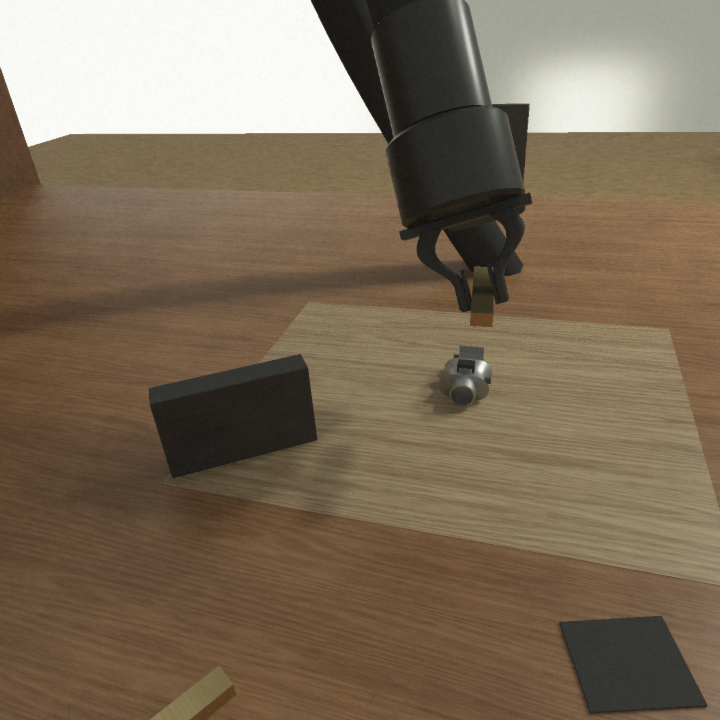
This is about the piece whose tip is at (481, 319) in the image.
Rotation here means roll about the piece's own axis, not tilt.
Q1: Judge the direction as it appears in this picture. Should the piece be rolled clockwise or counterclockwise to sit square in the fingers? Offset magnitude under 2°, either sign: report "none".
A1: counterclockwise

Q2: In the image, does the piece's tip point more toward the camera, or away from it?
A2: toward
